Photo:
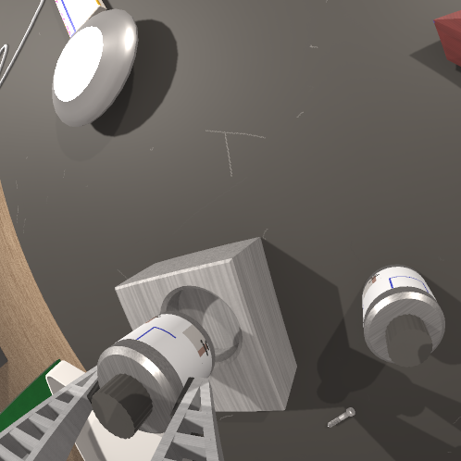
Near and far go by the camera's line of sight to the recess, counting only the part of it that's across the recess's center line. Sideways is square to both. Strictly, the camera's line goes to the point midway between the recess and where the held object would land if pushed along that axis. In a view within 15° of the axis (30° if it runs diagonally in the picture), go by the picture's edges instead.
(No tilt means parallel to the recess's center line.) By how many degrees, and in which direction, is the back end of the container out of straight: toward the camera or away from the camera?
8°, toward the camera
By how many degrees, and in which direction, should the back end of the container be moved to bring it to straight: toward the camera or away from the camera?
8°, away from the camera
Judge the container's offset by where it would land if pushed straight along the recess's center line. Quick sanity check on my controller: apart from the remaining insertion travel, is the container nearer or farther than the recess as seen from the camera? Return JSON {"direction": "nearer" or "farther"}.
{"direction": "farther"}
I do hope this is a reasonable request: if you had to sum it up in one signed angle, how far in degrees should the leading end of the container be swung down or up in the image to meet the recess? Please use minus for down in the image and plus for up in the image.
+4°
